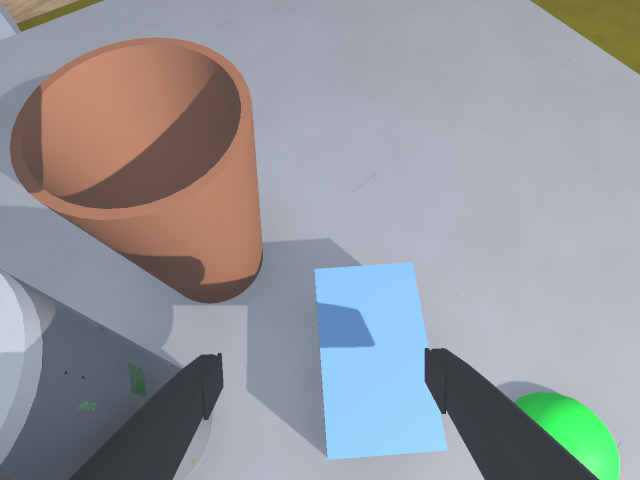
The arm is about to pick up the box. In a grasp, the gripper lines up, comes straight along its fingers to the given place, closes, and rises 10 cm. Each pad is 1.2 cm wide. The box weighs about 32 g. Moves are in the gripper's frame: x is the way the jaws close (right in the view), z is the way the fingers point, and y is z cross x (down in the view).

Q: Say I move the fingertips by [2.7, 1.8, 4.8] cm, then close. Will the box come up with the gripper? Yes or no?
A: Yes

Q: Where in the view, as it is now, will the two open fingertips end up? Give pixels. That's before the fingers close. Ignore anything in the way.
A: [309, 355] and [455, 352]

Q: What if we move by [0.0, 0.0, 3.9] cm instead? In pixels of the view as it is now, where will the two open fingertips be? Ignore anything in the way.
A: [244, 327] and [400, 323]

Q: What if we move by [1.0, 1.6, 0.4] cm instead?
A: [256, 407] and [448, 402]
